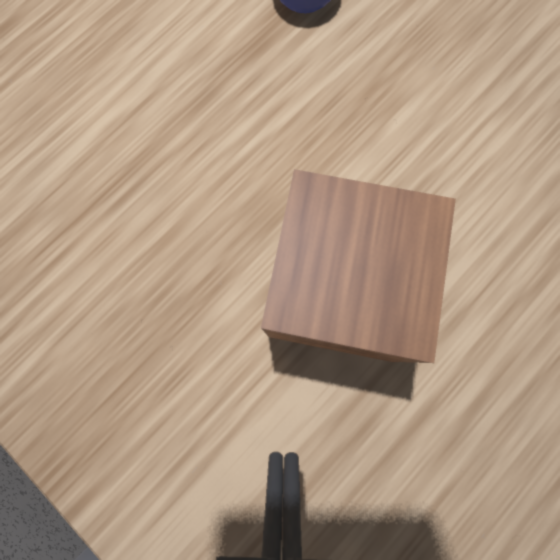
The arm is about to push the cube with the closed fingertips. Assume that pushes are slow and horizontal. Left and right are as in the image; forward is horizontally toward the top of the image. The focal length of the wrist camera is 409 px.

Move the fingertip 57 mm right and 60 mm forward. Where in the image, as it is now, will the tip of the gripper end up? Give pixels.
(434, 304)

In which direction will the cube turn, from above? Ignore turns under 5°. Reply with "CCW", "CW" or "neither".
CCW
